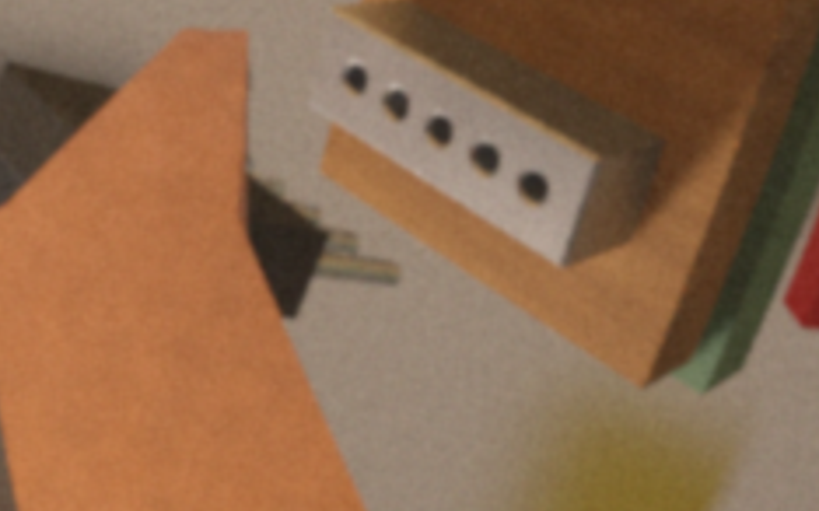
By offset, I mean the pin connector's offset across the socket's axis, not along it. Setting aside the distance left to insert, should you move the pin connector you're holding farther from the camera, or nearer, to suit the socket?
Nearer

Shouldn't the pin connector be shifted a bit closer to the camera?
Yes

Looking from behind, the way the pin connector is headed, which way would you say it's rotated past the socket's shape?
Counterclockwise.

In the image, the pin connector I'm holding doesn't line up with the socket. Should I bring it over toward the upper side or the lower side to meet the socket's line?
upper

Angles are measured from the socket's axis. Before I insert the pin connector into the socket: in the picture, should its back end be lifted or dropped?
Dropped
